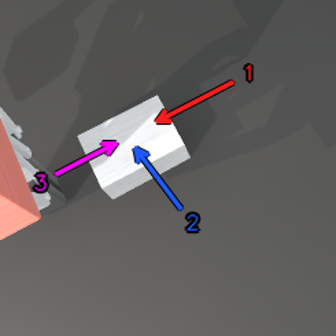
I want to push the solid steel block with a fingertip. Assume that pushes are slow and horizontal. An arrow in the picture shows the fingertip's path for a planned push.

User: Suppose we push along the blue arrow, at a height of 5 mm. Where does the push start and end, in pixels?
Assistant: From [180, 208] to [136, 149]

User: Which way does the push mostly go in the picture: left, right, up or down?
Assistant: up

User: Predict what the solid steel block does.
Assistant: It slides along with almost no turn.
